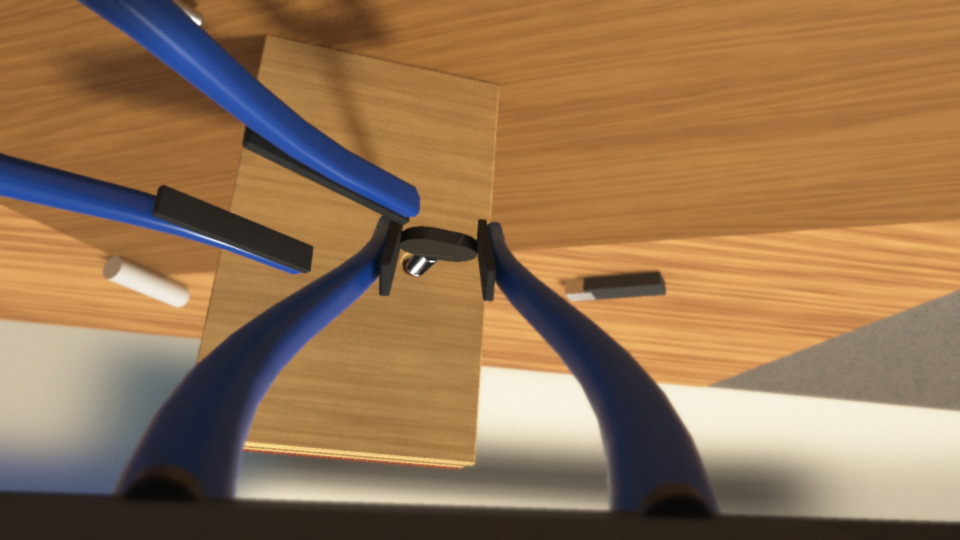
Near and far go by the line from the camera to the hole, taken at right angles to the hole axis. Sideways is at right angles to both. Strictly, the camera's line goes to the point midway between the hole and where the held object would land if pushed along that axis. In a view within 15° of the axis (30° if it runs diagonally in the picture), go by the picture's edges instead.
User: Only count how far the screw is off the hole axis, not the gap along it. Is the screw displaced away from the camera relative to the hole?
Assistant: No
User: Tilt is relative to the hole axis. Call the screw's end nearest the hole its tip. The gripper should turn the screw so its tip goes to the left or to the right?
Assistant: So the tip goes to the right.
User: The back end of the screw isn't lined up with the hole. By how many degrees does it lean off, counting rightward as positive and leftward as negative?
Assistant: +7°
